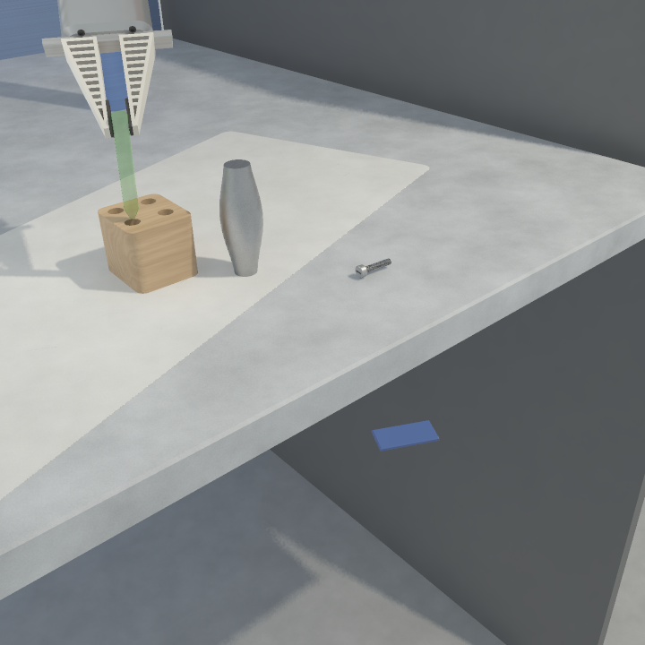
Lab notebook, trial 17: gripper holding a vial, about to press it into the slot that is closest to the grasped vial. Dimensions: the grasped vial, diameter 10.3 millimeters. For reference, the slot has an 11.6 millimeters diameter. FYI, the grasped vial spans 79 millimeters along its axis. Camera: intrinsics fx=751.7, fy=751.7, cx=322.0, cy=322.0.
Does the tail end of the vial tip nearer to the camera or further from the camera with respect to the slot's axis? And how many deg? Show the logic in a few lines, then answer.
If it were straight, the vial would be seen about 67° from end-on
It's seen about 59° from end-on
Its tail end leans 67 - 59 = 8° nearer to the camera, so its tip points further from the camera
=> 8 degrees nearer
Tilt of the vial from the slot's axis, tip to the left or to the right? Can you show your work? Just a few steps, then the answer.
Tip at [132, 219]
50 mm back along its center line: [124, 155]
If it were straight, that would be at [121, 151]
The difference has a component of 2.4 px to the right
At about 1.52 px/mm, that's 2.4 / 1.52 = 1.6 mm
Its tail end leans asin(1.6 / 50) = 2° that way, so its tip points to the left
=> left
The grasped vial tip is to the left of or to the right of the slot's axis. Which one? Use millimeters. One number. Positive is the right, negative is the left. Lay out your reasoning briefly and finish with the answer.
Tip at [132, 219], slot at [132, 222]
Gap along the axis ≈ 0.3 mm
Pushed straight in, it lands at [132, 219]
Its miss has a component of 0.8 px to the right
Scale that way ≈ 1.44 px/mm
Offset = 0.8 / 1.44 = 0.6 mm
=> 0.6
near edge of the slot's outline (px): [133, 225]
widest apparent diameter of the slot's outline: 17 px
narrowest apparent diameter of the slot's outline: 6 px
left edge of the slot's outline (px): [124, 223]
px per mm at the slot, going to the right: 1.4
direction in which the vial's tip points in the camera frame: [-0.05, 0.78, 0.62]
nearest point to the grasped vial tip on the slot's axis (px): [132, 221]
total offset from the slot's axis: 4.0 mm
